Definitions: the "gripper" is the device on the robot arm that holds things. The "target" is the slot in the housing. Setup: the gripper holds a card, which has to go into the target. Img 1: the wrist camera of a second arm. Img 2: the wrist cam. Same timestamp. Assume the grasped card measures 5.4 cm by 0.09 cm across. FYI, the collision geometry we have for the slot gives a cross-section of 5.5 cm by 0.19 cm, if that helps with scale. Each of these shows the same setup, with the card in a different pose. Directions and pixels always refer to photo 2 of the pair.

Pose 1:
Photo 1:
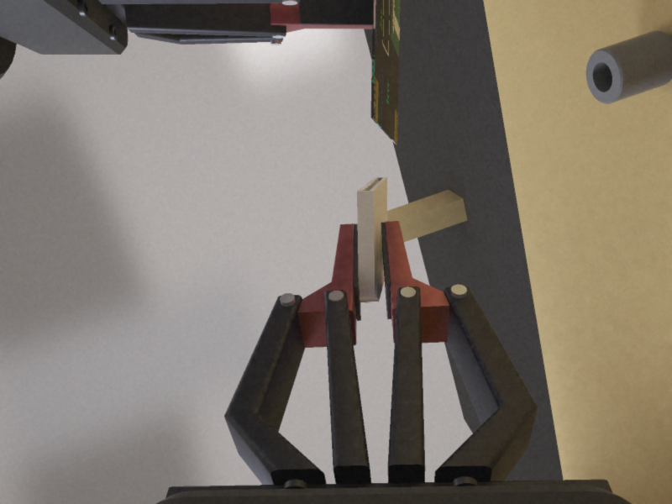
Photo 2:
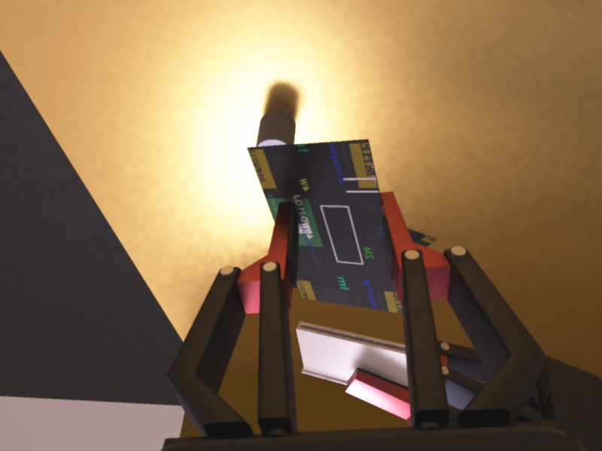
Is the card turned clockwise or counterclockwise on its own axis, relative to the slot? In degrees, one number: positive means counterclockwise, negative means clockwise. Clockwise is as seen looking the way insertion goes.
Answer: -5
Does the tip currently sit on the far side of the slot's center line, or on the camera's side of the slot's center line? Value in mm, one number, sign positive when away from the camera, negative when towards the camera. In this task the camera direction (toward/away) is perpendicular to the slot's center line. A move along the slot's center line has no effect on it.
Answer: 4
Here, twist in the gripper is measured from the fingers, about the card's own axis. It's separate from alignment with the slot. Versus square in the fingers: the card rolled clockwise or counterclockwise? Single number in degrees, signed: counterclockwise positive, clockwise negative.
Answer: -26
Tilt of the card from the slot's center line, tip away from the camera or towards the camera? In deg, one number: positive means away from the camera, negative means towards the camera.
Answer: -4
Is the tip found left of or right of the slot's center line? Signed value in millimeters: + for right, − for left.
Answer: 1
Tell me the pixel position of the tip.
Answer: (350, 305)
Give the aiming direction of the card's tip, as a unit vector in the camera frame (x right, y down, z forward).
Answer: [0.27, 0.81, 0.51]

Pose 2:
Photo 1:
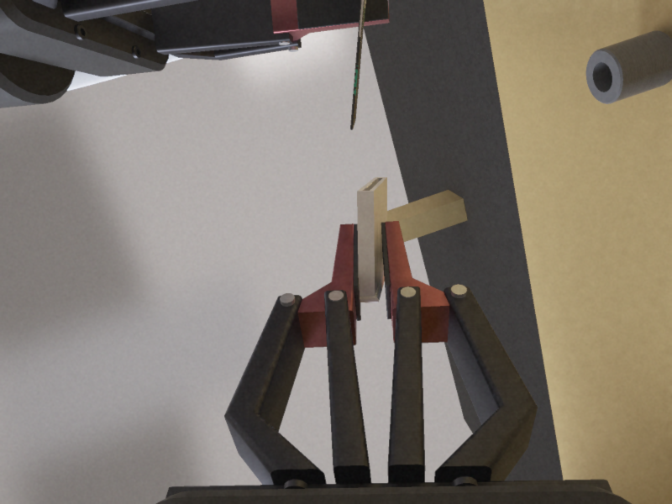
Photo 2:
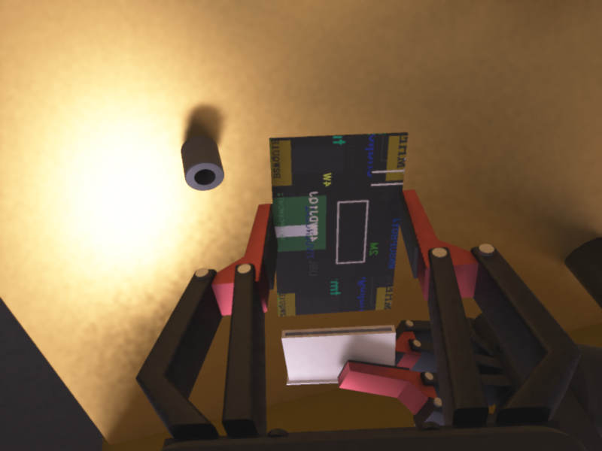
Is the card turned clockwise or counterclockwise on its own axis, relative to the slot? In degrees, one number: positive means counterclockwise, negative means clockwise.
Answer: 7
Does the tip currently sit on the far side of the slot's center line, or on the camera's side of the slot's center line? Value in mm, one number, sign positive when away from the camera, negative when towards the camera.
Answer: -8
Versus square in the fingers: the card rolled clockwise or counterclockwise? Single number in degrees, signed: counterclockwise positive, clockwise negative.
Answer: 7
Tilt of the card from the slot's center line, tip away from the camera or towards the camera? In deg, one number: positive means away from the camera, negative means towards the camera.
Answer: -7
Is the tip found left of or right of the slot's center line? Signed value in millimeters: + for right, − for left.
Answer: -1
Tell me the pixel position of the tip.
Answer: (334, 312)
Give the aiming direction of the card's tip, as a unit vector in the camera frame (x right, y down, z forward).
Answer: [0.02, 0.89, 0.46]

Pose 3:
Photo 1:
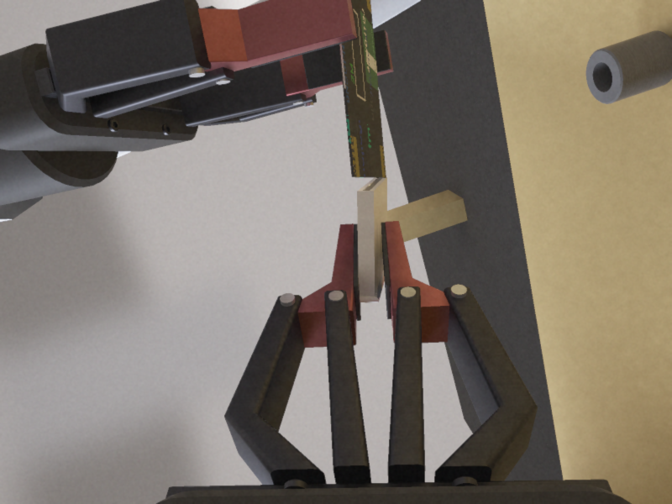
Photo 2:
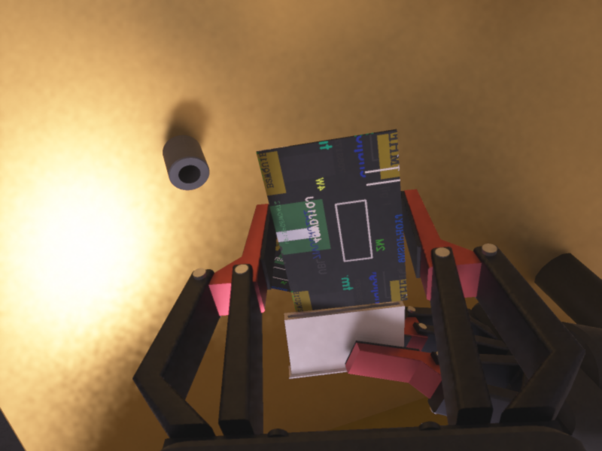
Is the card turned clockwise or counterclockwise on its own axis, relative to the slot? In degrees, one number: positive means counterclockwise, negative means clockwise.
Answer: -6
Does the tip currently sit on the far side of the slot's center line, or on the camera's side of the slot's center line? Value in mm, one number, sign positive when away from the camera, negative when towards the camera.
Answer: 0
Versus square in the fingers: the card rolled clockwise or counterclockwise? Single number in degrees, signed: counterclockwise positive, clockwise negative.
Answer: 0
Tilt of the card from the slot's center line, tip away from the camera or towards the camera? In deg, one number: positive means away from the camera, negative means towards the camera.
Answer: 6
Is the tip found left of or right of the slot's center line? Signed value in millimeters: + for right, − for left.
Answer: 3
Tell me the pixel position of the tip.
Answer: (350, 305)
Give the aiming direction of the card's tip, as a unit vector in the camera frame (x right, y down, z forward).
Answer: [0.18, 0.83, 0.53]
